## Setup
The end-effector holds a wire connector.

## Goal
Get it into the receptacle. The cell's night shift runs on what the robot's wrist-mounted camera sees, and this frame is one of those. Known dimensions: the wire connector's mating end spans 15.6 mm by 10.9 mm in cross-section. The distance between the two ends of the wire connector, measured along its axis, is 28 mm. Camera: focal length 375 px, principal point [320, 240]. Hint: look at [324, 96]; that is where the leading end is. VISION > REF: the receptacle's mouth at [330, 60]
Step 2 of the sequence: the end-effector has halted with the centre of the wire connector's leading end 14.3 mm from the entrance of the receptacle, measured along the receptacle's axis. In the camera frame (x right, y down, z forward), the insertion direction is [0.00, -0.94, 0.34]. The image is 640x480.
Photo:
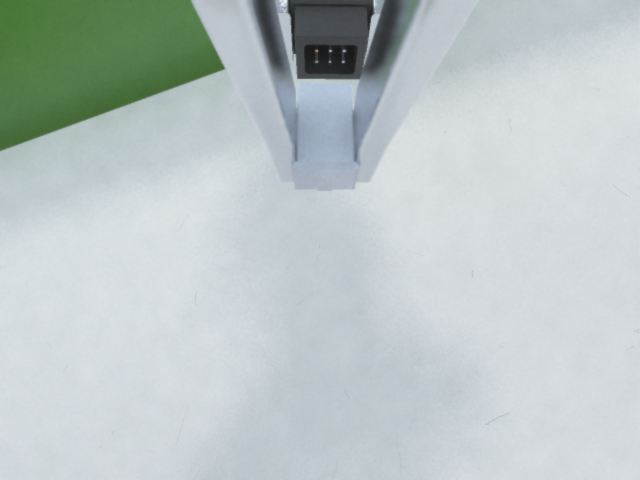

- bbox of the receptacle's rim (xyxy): [303, 44, 358, 74]
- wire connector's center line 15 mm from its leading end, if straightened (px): [324, 138]
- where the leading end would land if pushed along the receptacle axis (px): [324, 58]
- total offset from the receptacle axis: 2.0 mm
